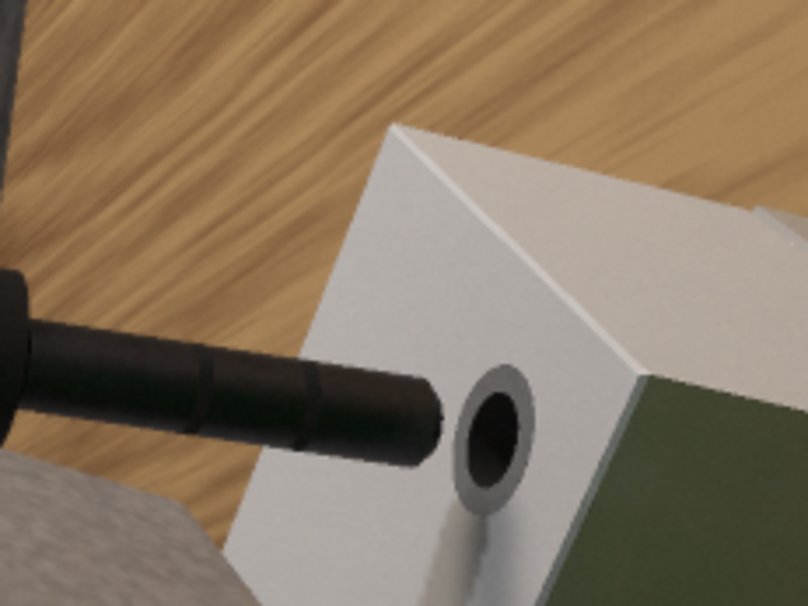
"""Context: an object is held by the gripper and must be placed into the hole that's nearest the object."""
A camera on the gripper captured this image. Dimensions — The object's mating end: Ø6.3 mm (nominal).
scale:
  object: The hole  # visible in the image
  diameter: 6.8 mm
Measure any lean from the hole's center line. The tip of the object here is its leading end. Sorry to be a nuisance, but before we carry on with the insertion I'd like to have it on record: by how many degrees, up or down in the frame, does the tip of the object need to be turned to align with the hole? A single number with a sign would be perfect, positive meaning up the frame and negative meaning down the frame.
-4°
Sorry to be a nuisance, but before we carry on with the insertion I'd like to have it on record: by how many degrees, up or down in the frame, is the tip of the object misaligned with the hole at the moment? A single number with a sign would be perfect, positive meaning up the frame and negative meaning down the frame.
+4°
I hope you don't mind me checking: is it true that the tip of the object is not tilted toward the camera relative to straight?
No
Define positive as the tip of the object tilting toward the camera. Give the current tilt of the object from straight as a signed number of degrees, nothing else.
3
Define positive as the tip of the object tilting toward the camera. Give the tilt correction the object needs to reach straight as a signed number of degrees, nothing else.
-3
